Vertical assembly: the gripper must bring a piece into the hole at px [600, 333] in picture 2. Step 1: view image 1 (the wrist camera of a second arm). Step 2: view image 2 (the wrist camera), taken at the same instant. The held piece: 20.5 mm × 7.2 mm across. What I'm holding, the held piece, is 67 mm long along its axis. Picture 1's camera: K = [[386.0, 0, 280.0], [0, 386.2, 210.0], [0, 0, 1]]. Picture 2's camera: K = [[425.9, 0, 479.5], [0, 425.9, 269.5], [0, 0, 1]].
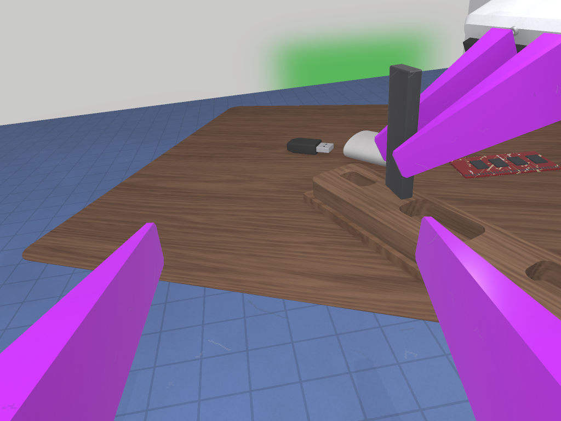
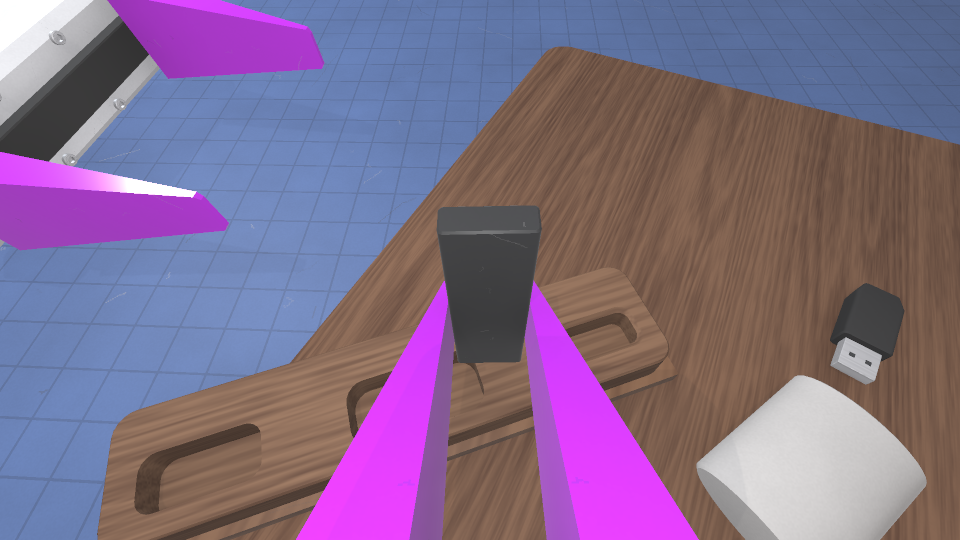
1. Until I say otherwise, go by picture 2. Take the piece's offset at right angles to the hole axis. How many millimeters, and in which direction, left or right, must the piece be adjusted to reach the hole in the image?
34 mm, right

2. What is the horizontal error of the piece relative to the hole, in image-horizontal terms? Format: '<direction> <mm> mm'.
left 34 mm

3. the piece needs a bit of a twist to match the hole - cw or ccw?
ccw

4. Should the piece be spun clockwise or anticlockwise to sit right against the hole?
anticlockwise

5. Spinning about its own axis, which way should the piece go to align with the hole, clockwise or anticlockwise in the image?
It should go anticlockwise.

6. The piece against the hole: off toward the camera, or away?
toward the camera

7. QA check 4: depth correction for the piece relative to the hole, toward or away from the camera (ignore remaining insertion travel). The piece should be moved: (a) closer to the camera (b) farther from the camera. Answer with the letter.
b

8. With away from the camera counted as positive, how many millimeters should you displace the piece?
21 mm
